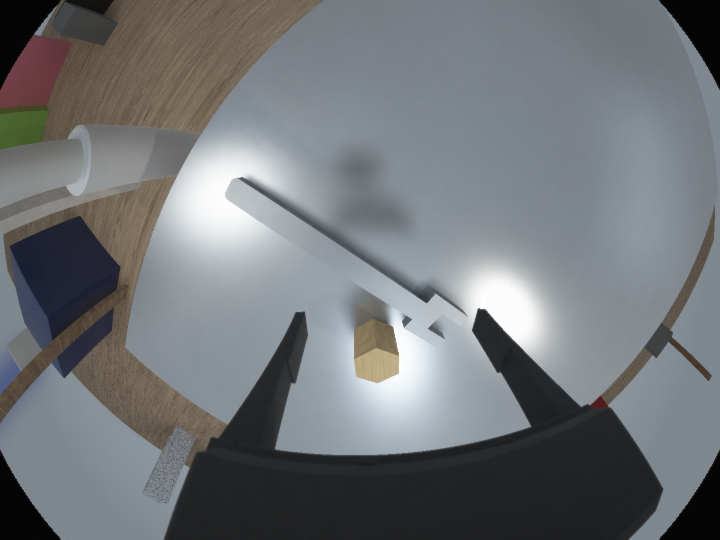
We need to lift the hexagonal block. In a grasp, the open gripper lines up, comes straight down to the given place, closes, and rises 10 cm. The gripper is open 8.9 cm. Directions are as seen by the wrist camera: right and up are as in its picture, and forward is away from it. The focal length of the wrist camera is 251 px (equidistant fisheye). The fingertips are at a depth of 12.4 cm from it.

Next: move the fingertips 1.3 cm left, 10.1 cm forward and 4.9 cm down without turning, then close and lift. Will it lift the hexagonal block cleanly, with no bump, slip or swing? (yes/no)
yes
